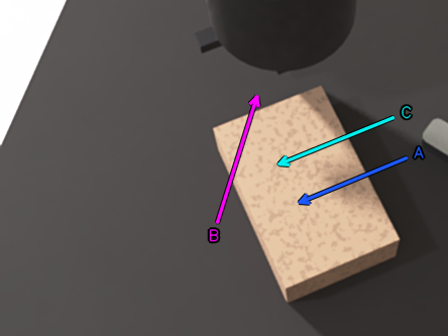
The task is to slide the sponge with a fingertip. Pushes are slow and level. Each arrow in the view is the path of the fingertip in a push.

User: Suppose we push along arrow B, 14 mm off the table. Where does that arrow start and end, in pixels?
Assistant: From (217, 222) to (256, 96)

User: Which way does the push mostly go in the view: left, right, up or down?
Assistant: up

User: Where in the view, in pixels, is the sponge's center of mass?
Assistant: (304, 192)

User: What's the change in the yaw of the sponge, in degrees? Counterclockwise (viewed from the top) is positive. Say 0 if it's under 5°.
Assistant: -27
